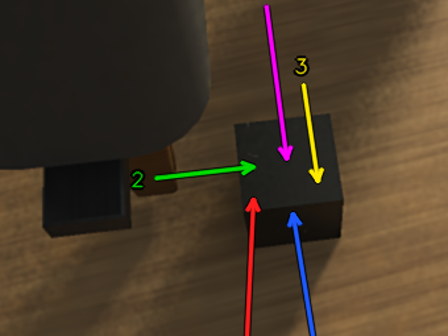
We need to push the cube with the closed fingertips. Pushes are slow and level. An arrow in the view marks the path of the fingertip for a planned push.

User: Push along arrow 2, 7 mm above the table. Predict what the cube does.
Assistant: It slides, and turns clockwise by about 10° (seen from above).

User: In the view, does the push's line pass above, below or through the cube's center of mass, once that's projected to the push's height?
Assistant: Above it

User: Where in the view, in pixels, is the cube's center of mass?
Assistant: (289, 183)

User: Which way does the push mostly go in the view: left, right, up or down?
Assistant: right

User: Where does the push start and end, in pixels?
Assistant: From (156, 178) to (253, 166)
